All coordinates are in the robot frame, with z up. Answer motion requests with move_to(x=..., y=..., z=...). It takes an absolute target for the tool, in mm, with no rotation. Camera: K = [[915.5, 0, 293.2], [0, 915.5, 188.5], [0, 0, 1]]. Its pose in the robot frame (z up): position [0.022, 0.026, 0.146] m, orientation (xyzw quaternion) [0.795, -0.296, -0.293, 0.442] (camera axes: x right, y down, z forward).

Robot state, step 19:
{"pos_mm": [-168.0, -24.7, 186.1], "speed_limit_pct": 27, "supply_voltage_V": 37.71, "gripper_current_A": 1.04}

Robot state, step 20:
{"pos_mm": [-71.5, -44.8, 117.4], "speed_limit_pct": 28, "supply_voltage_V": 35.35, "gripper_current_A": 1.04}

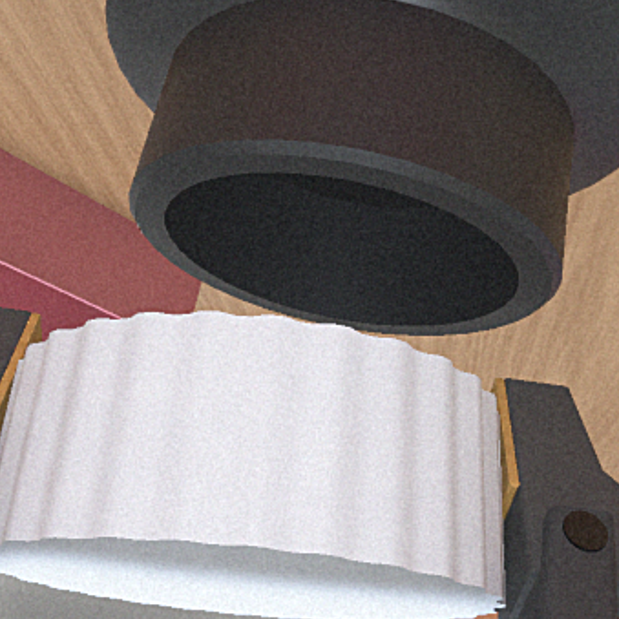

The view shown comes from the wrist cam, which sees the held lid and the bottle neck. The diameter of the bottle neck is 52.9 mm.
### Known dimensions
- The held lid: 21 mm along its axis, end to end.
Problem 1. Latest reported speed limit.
28%

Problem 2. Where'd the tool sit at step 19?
[-168.0, -24.7, 186.1]

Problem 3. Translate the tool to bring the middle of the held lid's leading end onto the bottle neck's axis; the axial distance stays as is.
move_to(x=-62.0, y=-44.7, z=117.4)

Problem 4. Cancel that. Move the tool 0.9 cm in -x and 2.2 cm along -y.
move_to(x=-80.5, y=-66.8, z=117.4)
